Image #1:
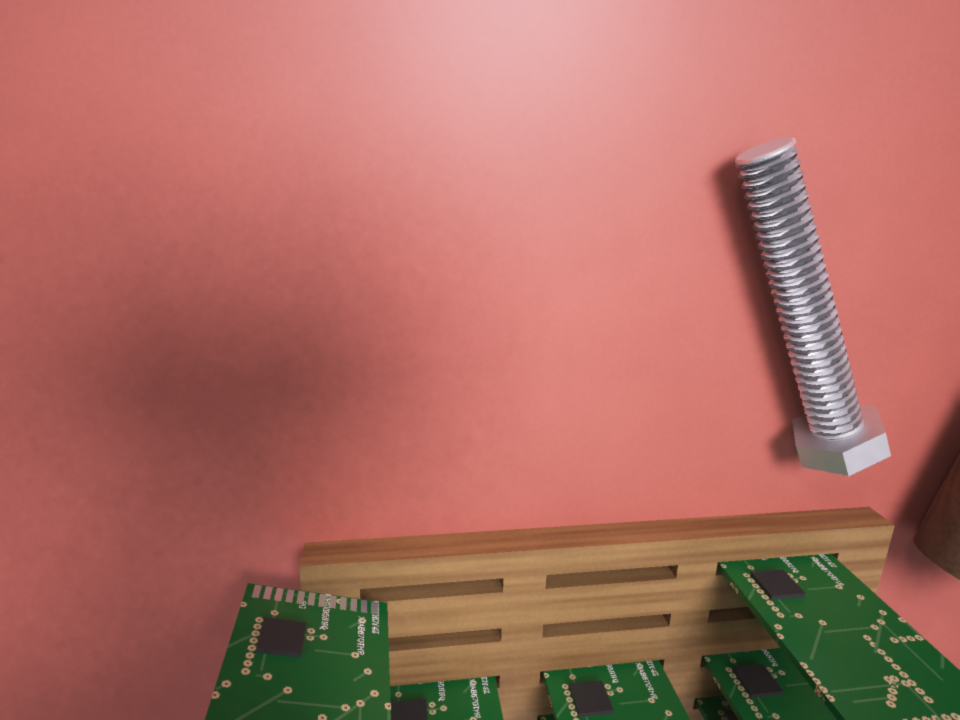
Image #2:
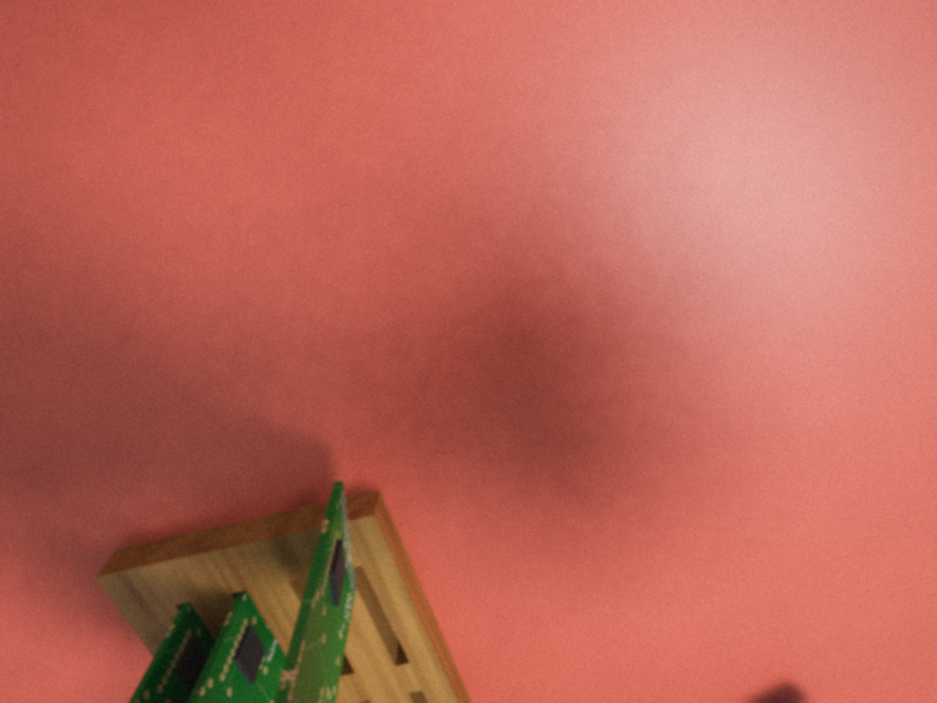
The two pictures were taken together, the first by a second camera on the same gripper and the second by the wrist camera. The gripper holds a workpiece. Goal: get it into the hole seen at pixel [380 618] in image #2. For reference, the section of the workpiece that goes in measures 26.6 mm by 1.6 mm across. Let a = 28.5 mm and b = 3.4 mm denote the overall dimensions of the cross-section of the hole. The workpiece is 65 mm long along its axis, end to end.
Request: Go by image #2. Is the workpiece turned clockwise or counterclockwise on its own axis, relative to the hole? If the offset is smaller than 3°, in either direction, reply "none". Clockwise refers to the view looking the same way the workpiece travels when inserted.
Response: clockwise
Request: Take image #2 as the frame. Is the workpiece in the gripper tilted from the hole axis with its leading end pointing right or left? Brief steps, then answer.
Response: Leading end at (345, 537)
30 mm back along its center line: (313, 686)
If it were straight, that would be at (303, 683)
The difference has a component of 9.8 px right
At about 7.01 px/mm, that's 9.8 / 7.01 = 1.4 mm
Its rear end leans asin(1.4 / 30) = 3° that way, so its leading end points left
So: left
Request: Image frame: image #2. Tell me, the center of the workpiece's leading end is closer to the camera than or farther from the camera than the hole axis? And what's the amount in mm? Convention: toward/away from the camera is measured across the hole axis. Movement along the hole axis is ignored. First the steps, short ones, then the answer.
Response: Image #2: leading end at (345, 537), hole at (380, 618)
Image #1: leading end at (318, 596), hole at (432, 590)
Let g be the gap along the axis, d the offset away from image #2's camera, and s the offset to the right in image #2
s ≈ -10.0 mm
In image #2 it looks -12.8 mm out along the axis: 0.76 g + 0.65 d + 0.03 s = -12.8
In image #1 it looks -21.9 mm across the axis (right is positive): 0.83 d + 0.56 s = -21.9
Solving: g = 0.3 mm, d = -19.6 mm
So: 19.6 mm closer
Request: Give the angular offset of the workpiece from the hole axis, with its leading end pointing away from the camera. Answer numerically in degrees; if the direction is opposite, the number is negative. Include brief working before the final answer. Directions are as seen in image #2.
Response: If it were straight, the workpiece would be seen about 44° from end-on
It's seen about 44° from end-on
Its rear end leans 44 - 44 = 0°
So: 0
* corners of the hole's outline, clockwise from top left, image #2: (347, 568), (363, 565), (410, 663), (395, 666)
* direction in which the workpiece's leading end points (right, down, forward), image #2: [-0.02, -0.44, 0.90]
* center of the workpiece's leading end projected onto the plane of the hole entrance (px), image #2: (346, 535)
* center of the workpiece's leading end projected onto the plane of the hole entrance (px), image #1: (318, 594)
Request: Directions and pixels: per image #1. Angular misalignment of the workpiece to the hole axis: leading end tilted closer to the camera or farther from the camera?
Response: farther
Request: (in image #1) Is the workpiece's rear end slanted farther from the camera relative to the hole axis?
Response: no
